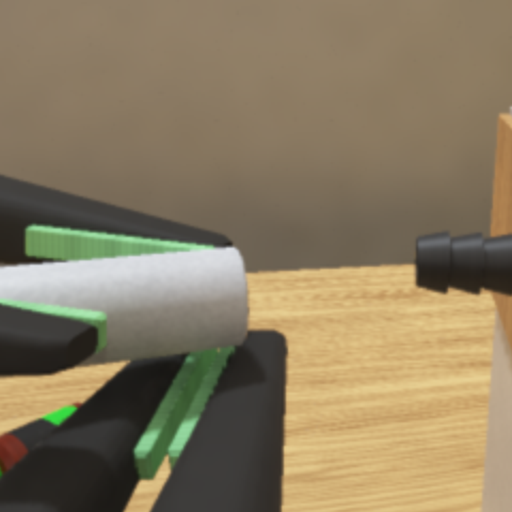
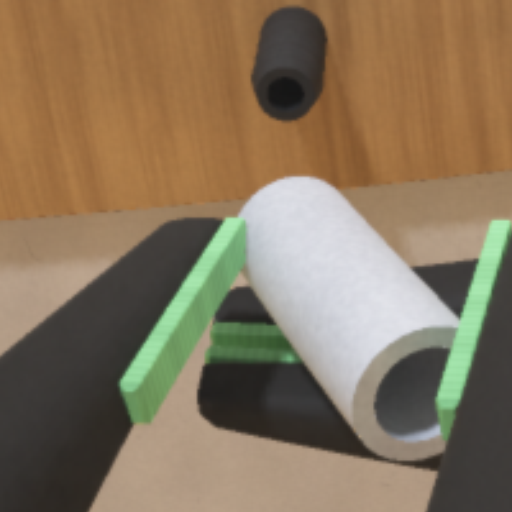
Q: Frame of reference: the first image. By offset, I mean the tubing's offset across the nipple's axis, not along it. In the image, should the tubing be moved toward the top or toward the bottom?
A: Top
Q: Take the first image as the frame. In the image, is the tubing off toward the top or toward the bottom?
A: Bottom
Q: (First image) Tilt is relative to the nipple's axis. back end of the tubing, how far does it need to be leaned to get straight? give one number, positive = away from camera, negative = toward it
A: +21°
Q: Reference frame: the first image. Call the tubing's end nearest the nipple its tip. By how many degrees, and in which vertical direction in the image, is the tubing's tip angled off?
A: 8° up
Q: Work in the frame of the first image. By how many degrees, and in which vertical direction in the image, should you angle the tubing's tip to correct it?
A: 8° down
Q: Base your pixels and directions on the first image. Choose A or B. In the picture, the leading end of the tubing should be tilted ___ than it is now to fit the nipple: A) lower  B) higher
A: A
